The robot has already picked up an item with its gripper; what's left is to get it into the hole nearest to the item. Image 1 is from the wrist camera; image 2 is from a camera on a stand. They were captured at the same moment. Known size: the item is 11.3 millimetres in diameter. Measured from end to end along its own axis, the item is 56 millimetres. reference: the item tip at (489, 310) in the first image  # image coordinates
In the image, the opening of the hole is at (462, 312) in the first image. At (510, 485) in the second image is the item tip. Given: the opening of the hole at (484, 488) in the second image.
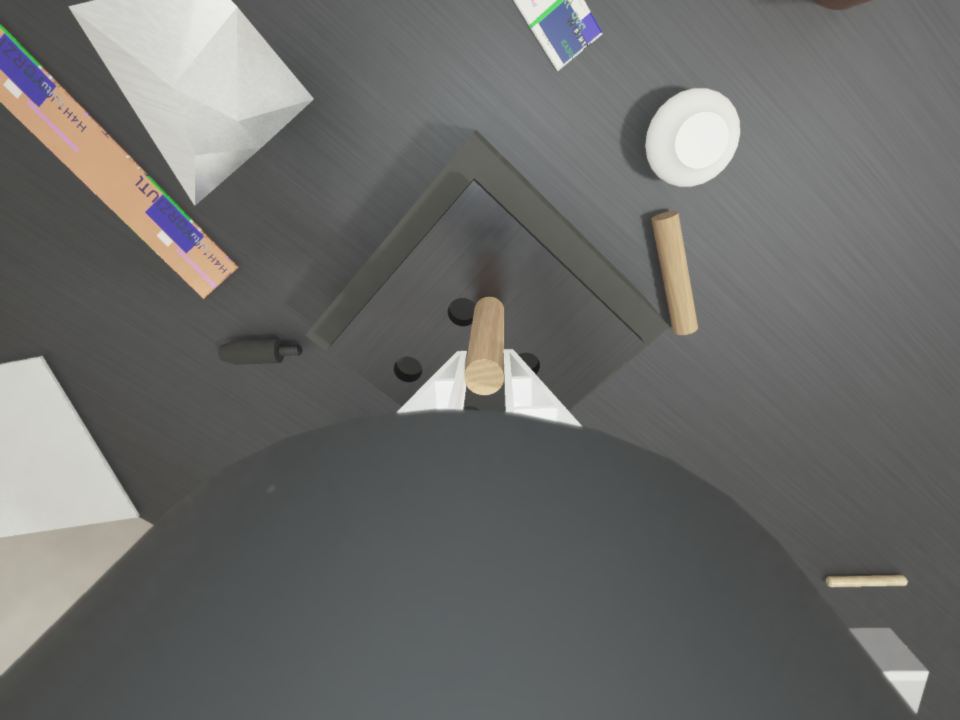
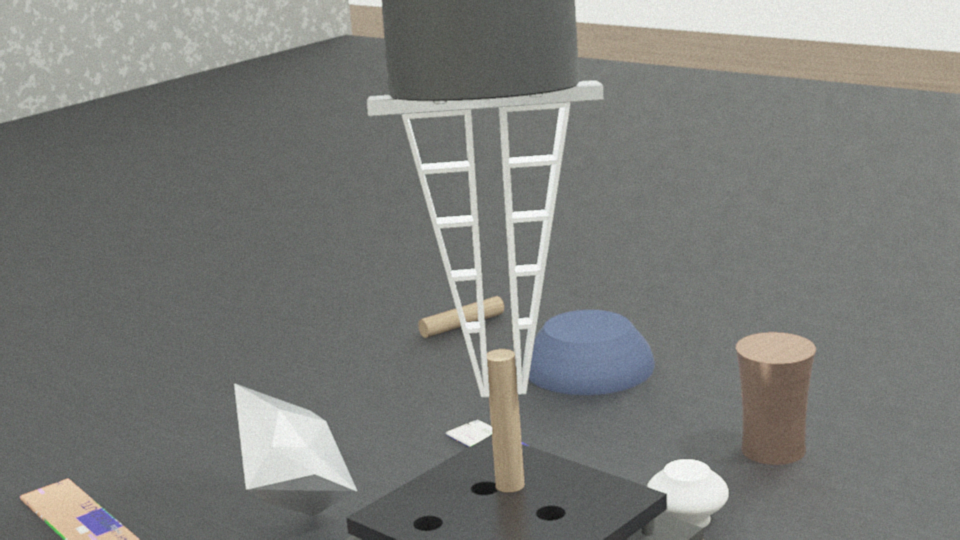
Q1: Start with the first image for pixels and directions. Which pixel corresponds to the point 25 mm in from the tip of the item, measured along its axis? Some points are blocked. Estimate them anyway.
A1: (487, 335)
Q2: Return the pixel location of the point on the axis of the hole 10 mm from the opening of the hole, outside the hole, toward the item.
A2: (461, 321)
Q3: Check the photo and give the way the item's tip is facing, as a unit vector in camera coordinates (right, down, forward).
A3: [0.04, -0.42, 0.91]
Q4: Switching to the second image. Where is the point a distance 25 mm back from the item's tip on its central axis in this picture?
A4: (505, 428)
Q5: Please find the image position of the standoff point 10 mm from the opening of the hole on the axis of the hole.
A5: (483, 466)
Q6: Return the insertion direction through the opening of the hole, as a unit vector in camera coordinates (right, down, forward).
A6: [0.06, 0.94, 0.35]
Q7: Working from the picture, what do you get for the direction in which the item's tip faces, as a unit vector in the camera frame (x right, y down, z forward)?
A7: [0.08, 0.94, 0.33]
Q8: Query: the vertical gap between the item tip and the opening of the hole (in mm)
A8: 0 mm
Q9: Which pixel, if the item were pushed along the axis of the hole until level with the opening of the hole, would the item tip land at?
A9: (510, 485)
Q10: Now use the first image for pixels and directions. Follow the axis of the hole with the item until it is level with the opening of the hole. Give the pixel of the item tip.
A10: (489, 310)
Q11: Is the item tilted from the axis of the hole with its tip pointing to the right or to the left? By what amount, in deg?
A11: right, 1 deg
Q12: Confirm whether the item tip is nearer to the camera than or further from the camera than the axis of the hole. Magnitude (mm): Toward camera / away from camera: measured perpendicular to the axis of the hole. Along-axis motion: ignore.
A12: nearer, 2 mm
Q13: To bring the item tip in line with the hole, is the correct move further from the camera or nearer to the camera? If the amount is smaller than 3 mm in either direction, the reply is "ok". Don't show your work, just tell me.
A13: ok
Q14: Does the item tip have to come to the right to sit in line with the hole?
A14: no
